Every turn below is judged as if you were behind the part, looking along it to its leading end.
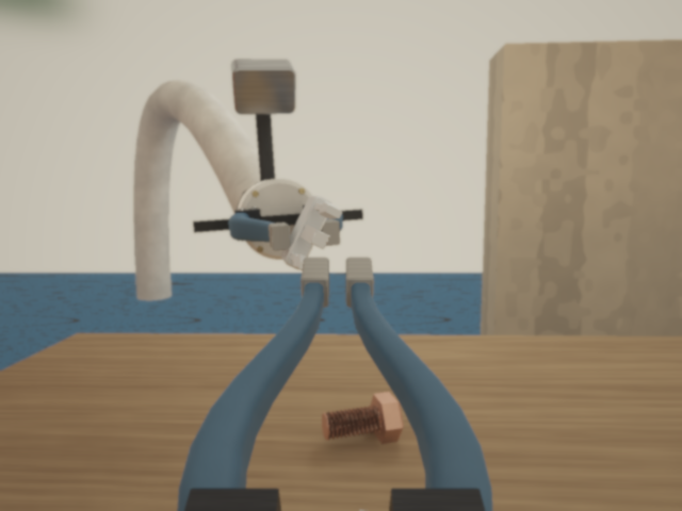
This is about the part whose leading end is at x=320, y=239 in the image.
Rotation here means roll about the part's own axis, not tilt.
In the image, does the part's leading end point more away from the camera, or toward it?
toward

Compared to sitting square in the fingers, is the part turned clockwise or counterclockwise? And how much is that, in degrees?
counterclockwise, 30 degrees
